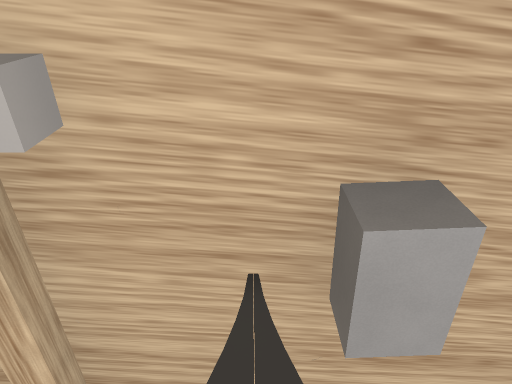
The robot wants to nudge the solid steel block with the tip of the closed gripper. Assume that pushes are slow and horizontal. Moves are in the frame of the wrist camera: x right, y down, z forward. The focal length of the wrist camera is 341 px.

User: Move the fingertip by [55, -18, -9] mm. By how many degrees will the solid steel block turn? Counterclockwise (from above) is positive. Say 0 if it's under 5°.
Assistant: -33

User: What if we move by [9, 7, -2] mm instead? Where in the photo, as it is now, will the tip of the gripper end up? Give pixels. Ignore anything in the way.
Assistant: [275, 295]
